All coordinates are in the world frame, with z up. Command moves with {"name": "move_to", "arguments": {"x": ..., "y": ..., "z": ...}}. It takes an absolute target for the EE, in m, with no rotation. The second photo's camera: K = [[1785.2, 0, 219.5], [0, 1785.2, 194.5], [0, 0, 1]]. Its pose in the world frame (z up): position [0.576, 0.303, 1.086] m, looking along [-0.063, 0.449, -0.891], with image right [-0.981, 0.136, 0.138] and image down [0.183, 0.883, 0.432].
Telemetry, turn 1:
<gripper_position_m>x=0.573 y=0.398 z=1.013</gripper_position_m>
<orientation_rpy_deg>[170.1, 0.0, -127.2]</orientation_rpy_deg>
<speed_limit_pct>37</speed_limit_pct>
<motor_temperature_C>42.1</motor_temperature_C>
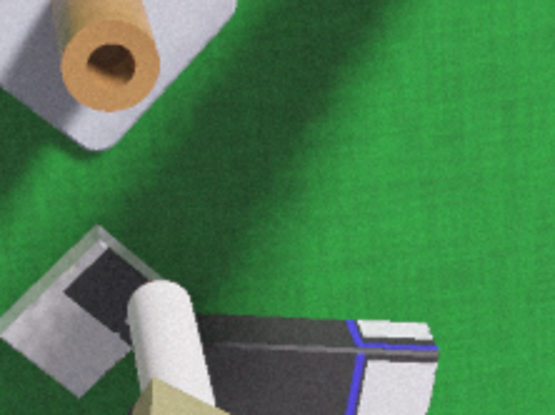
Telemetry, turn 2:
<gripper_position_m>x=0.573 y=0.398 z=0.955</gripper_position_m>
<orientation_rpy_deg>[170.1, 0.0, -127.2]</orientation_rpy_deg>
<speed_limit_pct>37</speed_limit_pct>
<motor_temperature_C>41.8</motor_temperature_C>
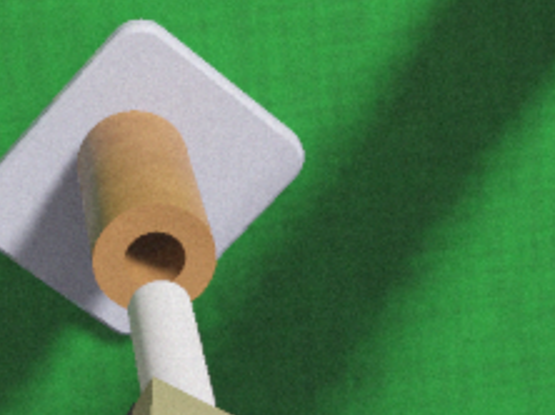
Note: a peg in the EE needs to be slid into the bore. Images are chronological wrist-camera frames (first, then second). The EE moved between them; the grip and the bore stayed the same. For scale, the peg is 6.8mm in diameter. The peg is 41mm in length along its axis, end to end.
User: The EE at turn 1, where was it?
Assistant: x=0.573 y=0.398 z=1.013

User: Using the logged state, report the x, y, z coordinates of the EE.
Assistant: x=0.573 y=0.398 z=0.955
